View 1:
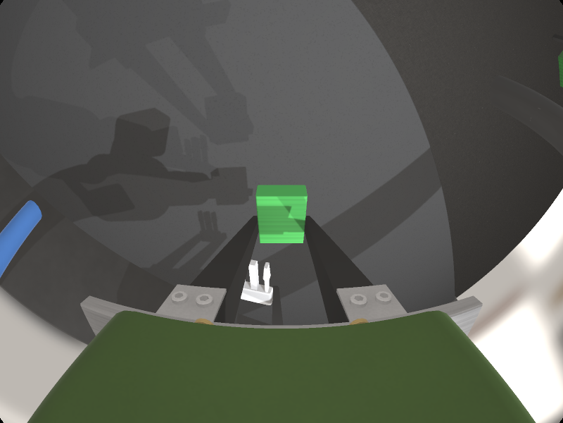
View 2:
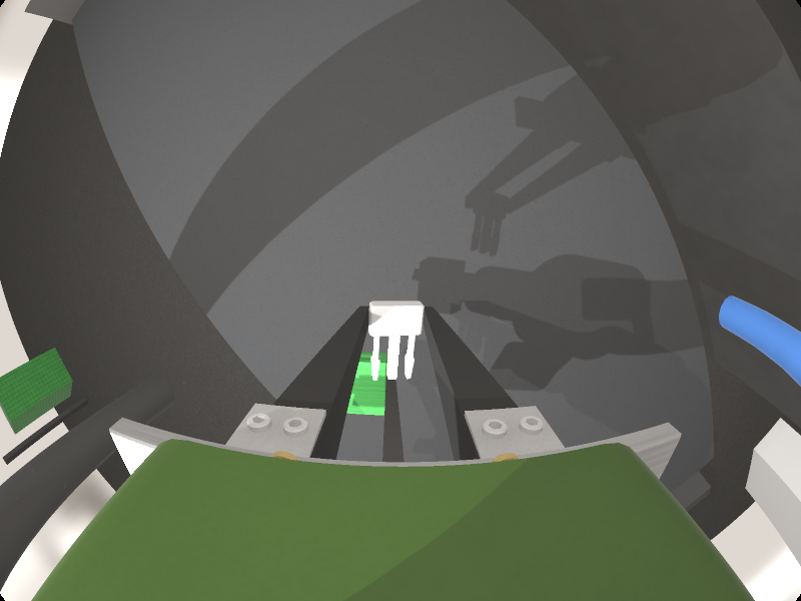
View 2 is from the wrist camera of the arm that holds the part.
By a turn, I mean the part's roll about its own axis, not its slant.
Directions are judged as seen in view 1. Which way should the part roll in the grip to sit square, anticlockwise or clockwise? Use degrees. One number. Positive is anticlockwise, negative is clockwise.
12
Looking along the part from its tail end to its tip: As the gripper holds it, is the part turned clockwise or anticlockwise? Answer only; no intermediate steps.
Anticlockwise
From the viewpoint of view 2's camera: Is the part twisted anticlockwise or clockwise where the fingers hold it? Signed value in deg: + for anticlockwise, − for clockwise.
12
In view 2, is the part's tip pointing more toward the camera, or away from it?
Away
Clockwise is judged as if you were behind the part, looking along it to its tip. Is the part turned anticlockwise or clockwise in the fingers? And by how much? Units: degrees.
12° anticlockwise
